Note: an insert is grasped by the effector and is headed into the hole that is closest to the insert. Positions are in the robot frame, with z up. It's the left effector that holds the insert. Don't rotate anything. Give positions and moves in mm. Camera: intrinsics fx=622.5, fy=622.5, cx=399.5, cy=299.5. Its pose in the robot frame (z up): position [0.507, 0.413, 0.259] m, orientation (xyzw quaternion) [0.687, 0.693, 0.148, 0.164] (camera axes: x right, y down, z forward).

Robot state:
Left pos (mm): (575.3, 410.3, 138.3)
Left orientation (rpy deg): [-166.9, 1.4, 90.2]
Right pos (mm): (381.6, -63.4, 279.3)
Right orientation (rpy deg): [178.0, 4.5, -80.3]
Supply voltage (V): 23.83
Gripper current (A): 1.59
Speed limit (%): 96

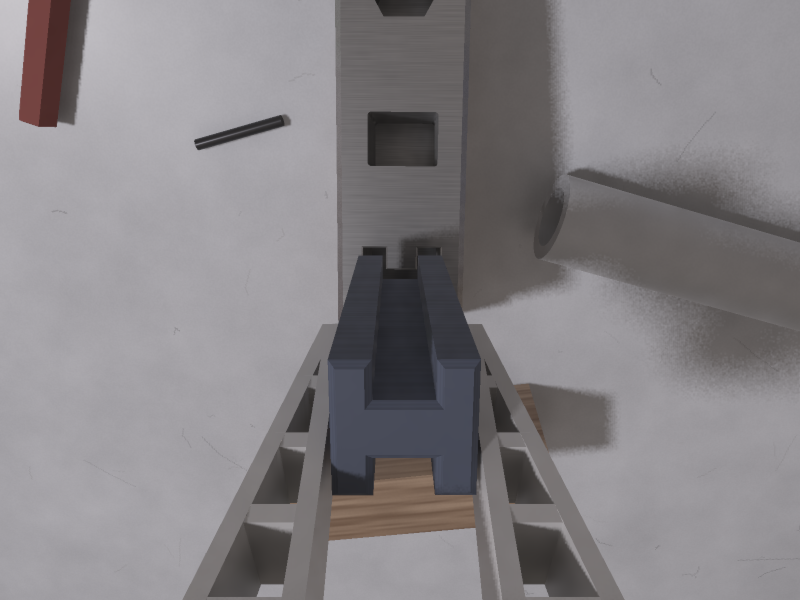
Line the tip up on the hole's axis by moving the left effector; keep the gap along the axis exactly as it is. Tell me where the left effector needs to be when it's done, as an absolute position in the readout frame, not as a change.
(575.2, 410.4, 138.3)

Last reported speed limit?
96%
